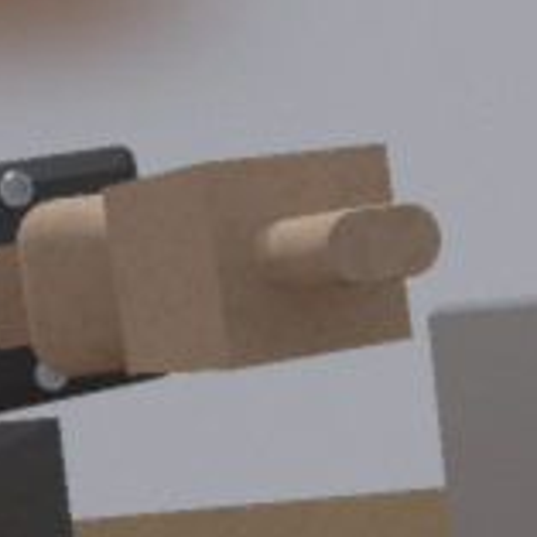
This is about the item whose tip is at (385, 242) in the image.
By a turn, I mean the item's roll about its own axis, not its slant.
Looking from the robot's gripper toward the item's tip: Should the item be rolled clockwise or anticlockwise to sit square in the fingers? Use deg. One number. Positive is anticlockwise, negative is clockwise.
-2
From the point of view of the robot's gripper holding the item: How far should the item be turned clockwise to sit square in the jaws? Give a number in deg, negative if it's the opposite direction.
2
